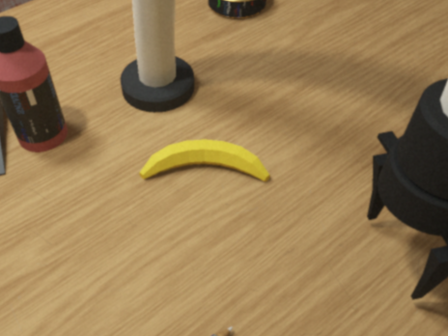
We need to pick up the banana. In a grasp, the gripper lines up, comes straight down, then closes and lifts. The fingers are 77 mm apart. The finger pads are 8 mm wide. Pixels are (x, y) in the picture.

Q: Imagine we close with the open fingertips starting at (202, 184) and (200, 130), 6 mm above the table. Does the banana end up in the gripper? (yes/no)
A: yes
